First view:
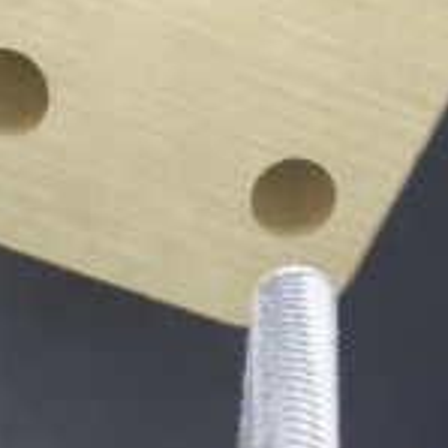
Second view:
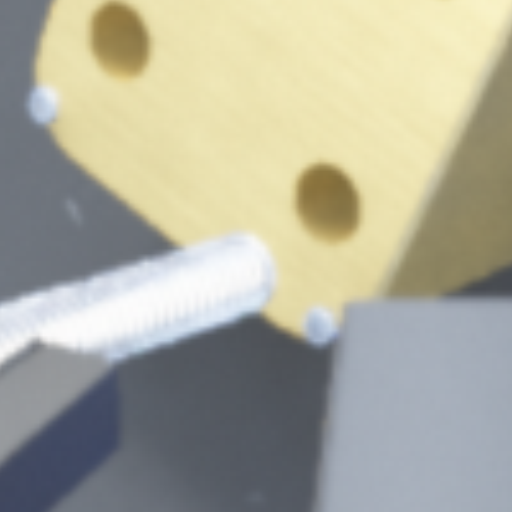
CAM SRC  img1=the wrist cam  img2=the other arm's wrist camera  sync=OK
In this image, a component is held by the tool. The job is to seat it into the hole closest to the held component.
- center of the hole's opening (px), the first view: [293, 199]
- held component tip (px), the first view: [294, 300]
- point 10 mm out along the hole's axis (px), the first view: [296, 236]
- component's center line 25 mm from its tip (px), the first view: [289, 424]
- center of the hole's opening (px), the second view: [327, 203]
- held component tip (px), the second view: [246, 271]
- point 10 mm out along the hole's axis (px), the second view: [280, 221]
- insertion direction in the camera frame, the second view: [0.54, -0.27, 0.80]
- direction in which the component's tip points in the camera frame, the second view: [0.59, -0.25, 0.77]
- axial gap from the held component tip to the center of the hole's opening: 16 mm
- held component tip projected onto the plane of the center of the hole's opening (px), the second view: [323, 241]
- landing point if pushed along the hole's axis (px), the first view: [289, 236]

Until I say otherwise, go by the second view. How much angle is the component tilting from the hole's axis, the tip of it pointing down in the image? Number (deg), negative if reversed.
2

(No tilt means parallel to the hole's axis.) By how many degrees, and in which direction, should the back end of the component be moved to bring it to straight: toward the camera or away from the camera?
3°, toward the camera

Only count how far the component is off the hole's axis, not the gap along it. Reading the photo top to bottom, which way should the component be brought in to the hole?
Toward the top

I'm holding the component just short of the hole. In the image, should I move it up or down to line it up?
up

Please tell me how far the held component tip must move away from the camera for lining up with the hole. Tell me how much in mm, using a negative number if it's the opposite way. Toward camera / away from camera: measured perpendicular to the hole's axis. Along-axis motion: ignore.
-3

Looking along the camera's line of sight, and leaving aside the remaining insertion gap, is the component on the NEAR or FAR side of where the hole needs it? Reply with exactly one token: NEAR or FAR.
FAR
